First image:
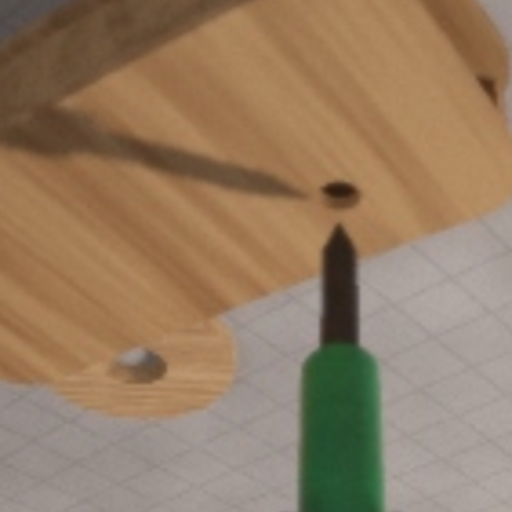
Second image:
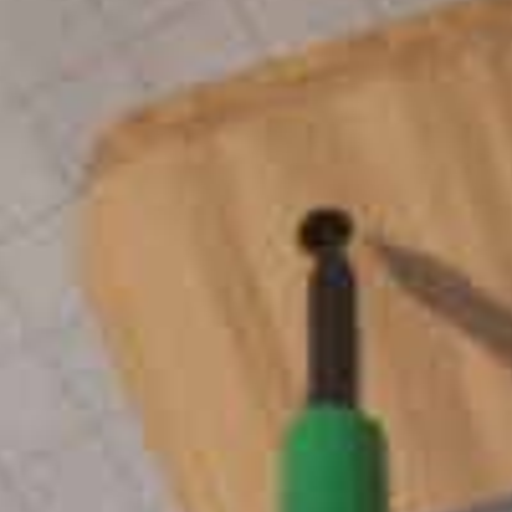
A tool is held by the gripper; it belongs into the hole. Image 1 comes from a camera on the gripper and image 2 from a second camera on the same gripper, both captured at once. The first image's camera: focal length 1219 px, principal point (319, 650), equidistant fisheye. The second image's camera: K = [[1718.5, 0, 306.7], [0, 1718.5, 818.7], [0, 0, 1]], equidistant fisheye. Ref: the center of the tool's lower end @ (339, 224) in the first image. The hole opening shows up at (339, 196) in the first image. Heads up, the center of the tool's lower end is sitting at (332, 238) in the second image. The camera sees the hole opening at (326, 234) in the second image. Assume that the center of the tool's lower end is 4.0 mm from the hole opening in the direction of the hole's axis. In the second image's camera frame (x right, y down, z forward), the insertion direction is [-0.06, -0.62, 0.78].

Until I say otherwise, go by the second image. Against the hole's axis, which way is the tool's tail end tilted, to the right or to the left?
Left
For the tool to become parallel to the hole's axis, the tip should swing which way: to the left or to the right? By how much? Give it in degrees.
Left, 7°
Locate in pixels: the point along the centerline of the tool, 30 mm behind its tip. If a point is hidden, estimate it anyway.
(334, 452)
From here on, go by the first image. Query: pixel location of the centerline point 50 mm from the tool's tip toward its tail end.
(341, 511)
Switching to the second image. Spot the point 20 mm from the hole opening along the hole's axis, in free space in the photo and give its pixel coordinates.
(344, 312)
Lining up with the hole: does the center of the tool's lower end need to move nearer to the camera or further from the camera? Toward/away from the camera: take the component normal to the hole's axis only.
Further
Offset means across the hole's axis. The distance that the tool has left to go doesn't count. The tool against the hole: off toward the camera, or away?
toward the camera
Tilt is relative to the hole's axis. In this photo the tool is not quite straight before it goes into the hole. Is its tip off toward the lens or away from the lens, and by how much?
Toward the lens, 14°
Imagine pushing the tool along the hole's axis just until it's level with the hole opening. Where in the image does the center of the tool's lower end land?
(329, 224)
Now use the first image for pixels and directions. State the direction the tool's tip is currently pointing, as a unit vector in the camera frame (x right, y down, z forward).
[0.01, -0.80, 0.60]
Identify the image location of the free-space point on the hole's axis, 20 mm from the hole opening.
(338, 319)
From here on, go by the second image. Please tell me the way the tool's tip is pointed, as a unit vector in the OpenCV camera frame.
[0.01, -0.80, 0.60]
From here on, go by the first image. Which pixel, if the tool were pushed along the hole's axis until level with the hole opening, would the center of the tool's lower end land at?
(339, 201)
